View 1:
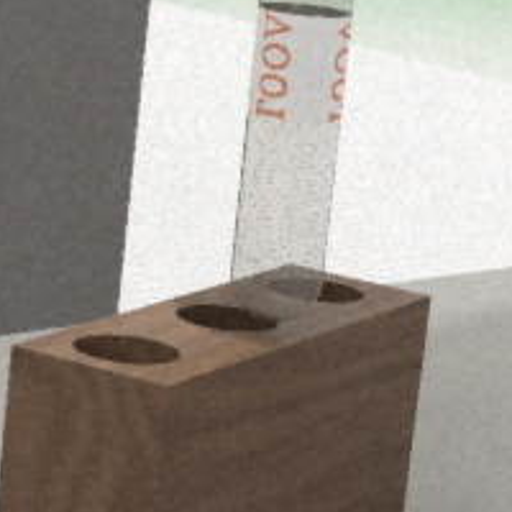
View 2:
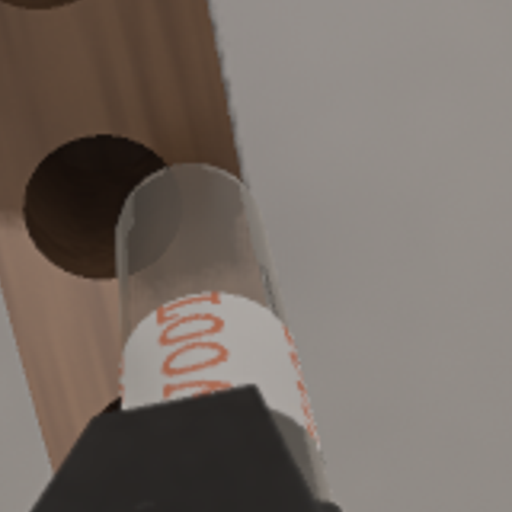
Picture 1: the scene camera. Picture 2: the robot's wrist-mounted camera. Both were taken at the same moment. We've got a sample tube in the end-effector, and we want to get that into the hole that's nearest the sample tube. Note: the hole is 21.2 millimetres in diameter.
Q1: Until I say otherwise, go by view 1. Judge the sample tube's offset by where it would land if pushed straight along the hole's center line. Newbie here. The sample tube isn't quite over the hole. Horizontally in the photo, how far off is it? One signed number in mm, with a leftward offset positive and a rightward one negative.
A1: -9.2 mm

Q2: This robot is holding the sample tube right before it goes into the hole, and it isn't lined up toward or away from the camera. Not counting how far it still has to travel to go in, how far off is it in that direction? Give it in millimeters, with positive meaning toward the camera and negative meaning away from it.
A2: +6.1 mm
